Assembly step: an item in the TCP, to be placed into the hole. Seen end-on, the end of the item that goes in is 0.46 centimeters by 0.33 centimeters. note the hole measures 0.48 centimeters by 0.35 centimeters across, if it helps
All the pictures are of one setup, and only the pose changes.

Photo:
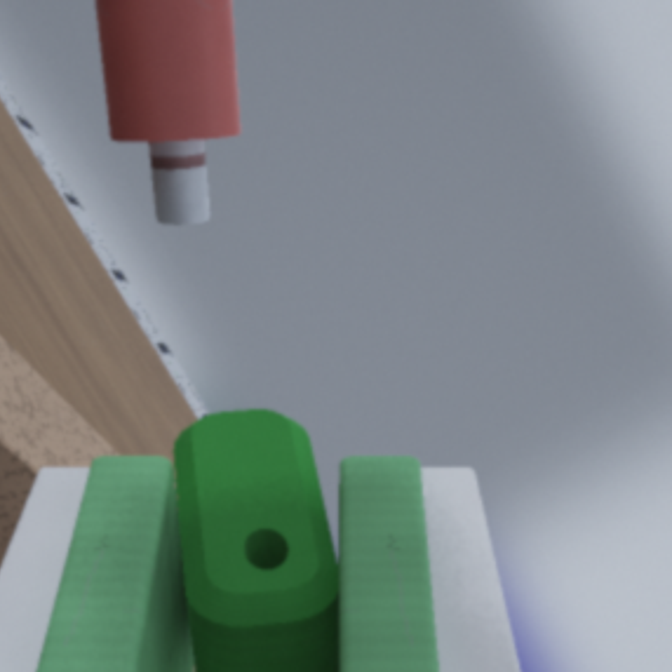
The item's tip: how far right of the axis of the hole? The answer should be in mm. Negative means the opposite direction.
-4.1
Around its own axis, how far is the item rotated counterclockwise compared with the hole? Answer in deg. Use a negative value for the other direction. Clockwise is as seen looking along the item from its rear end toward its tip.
0
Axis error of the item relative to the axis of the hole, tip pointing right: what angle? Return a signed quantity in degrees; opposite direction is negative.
0
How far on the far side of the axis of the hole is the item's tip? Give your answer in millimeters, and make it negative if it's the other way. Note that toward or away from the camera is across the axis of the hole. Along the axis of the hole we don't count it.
-0.3
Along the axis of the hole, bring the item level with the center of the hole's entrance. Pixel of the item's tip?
(214, 555)
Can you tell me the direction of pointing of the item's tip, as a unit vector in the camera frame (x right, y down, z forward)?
[0.03, 0.90, 0.44]

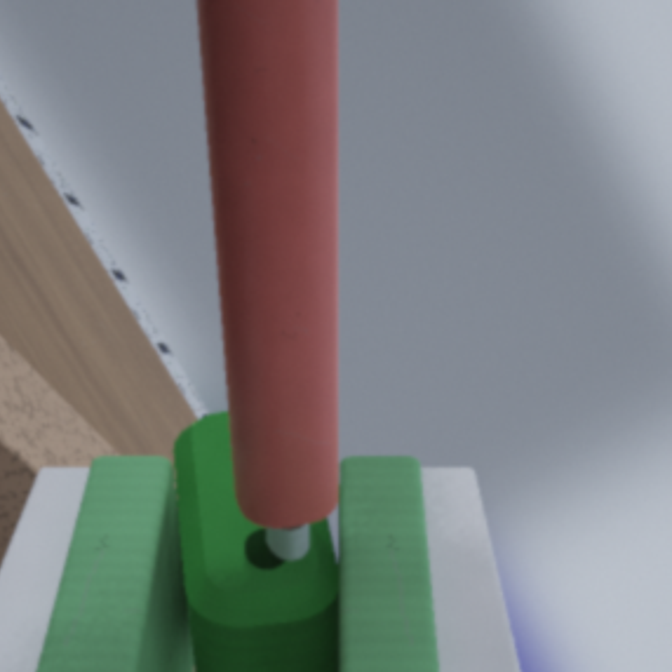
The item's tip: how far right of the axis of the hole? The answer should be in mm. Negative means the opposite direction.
+1.8
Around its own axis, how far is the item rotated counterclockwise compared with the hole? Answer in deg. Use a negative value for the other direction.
+8
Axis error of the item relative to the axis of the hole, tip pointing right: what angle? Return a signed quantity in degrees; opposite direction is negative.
0
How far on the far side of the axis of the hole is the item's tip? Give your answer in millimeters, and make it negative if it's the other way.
+0.4
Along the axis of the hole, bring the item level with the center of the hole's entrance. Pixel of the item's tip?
(288, 544)
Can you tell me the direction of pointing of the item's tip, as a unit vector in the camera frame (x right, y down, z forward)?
[0.00, 0.73, 0.68]
